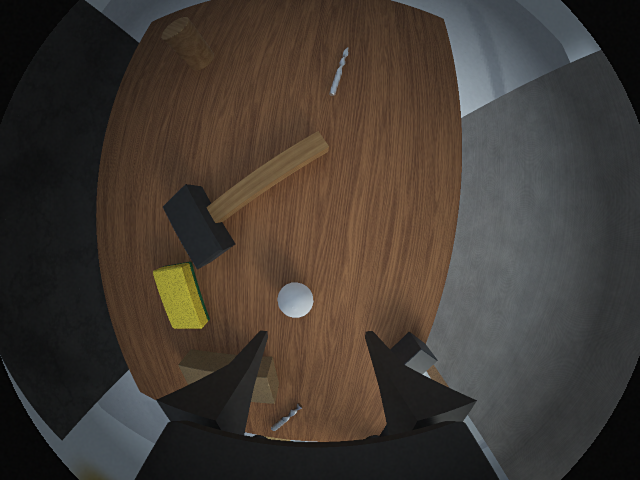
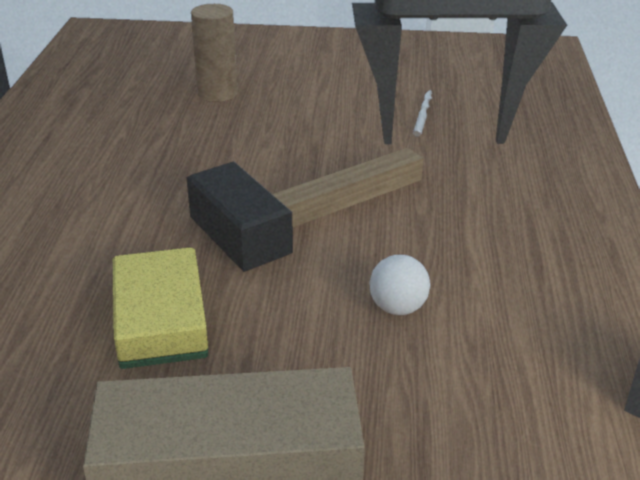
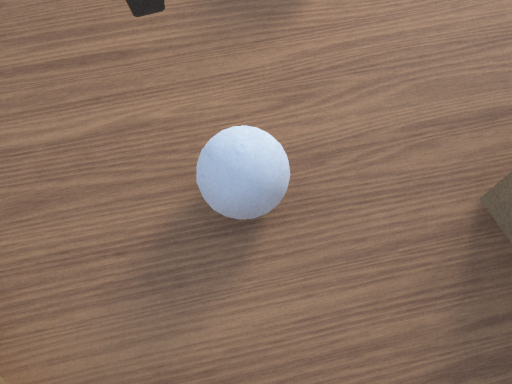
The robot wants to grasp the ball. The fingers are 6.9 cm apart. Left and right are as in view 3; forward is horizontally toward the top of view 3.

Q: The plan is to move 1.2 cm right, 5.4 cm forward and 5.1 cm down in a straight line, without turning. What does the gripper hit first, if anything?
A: Nothing
